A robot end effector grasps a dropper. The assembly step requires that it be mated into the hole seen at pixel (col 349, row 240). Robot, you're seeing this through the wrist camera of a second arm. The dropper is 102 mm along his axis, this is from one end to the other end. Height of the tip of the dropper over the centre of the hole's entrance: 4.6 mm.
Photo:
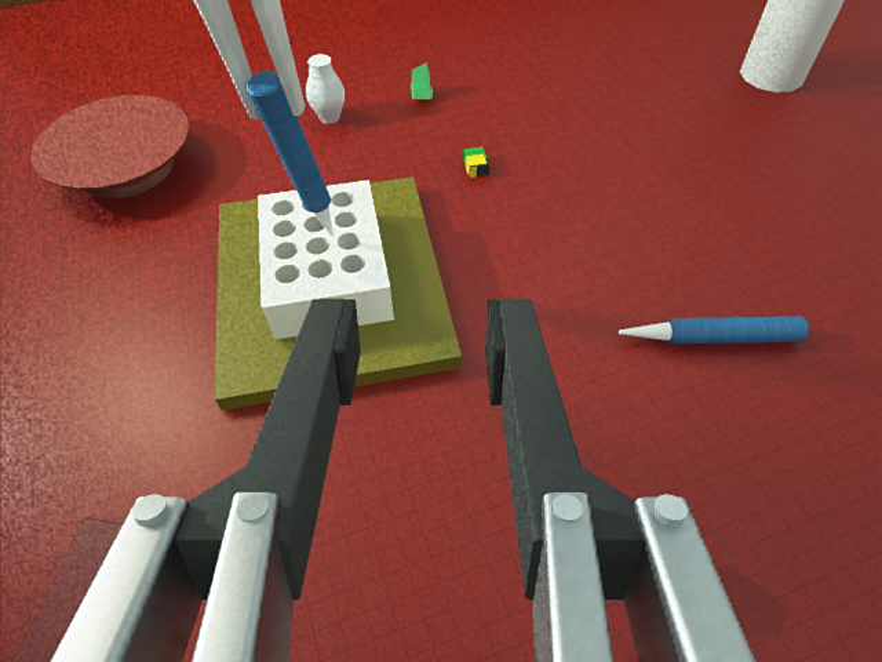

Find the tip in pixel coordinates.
(332, 234)
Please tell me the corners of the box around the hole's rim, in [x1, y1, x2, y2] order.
[336, 232, 361, 249]
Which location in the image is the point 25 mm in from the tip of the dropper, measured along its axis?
(319, 205)
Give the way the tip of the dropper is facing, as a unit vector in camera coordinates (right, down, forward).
[0.11, 0.45, 0.89]
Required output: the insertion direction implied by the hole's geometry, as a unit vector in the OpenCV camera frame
[0.01, 0.59, 0.81]
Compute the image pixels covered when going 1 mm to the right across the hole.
1.8
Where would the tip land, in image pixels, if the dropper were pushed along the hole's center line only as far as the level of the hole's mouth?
(333, 240)
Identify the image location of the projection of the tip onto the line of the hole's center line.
(348, 235)
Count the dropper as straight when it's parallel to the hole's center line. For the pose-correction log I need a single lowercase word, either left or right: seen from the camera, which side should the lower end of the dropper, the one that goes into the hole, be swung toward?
left
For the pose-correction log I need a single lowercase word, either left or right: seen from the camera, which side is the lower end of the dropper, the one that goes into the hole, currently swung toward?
right
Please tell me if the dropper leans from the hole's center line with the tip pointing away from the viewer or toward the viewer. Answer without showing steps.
Away
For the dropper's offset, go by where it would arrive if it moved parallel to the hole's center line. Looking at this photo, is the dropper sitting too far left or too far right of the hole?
It's sitting too far left.
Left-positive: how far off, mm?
8.2 mm
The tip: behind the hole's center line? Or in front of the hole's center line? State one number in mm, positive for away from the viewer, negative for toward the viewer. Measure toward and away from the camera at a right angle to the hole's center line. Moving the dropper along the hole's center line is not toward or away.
2.1
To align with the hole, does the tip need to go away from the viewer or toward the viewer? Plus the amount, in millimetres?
2.1 mm toward
